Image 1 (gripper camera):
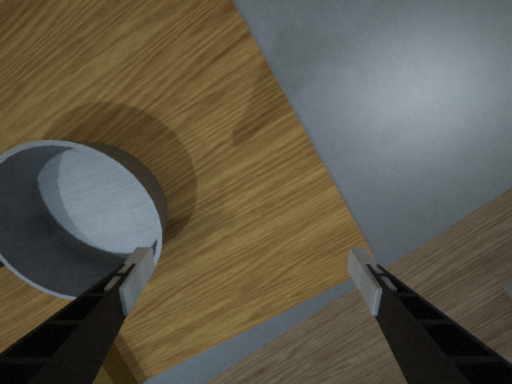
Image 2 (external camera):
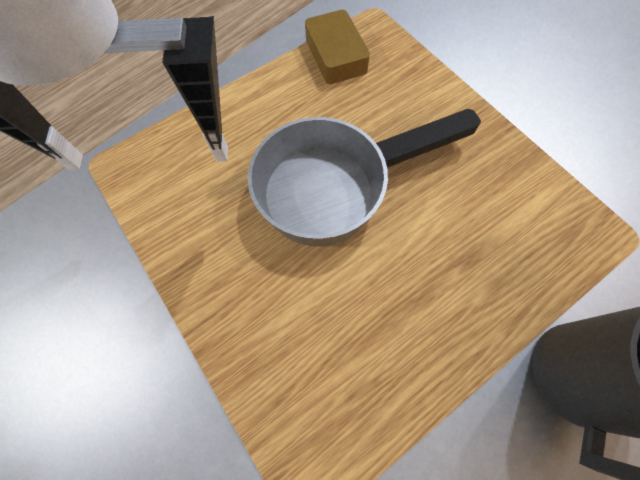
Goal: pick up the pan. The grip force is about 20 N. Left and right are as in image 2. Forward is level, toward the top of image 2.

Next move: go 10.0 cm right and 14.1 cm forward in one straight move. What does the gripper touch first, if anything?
Nothing
